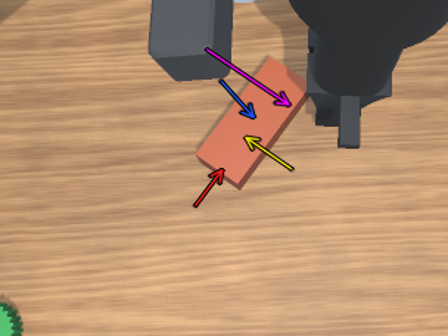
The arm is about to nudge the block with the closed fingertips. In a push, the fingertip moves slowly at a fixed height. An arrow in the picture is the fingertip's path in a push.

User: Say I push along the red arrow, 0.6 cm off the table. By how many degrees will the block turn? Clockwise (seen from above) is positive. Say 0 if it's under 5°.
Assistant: 0
